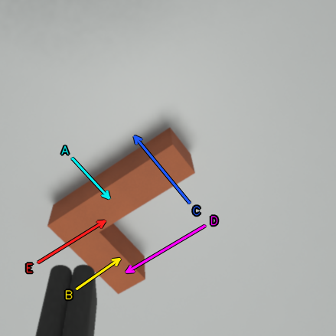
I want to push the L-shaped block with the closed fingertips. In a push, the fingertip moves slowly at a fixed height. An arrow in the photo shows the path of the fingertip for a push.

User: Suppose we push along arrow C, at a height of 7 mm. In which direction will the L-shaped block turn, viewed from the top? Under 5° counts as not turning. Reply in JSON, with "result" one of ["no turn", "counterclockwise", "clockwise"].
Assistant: {"result": "counterclockwise"}
